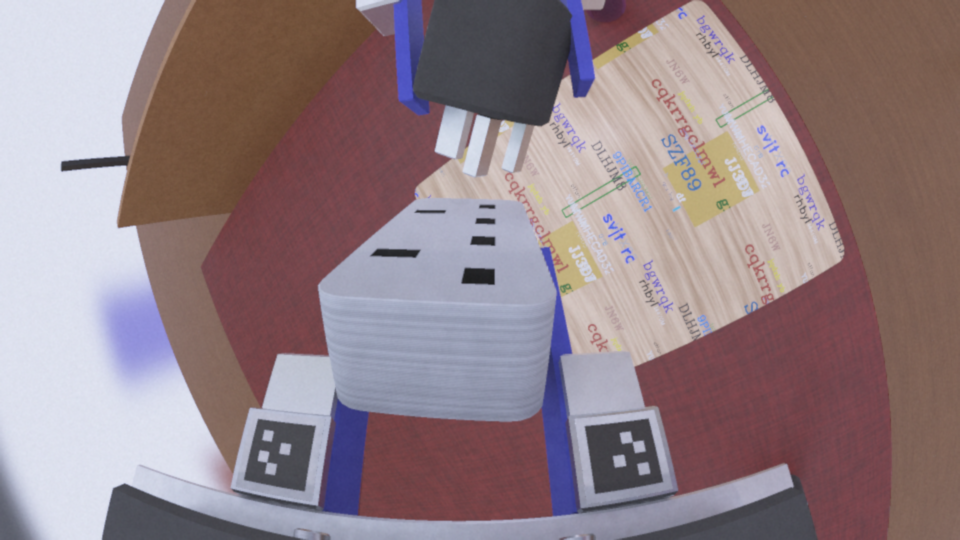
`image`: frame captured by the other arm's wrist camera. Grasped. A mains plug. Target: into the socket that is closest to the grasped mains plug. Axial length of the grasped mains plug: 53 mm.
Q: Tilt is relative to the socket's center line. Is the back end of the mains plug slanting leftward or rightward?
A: It slants rightward.

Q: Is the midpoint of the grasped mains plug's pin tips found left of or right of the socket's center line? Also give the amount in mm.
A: right, 3.7 mm

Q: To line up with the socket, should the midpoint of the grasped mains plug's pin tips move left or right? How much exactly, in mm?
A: left, 3.7 mm

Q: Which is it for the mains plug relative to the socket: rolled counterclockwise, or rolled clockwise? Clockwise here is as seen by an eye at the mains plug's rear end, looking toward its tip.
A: clockwise

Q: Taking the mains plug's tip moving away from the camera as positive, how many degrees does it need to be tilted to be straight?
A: -7°

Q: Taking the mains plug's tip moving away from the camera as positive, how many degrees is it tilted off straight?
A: 7°

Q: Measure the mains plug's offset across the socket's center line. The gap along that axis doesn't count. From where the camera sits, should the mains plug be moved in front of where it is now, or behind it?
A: in front

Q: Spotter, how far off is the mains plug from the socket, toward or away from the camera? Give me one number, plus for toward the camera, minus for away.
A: -3.3 mm

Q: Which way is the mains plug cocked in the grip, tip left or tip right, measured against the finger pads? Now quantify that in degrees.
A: left, 22°
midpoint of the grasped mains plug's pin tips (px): [468, 163]
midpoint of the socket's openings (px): [454, 212]
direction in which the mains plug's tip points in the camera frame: [-0.25, 0.87, 0.44]
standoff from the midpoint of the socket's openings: 14.6 mm
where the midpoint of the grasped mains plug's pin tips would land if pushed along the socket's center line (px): [467, 210]
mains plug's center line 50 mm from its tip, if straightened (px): [471, 4]
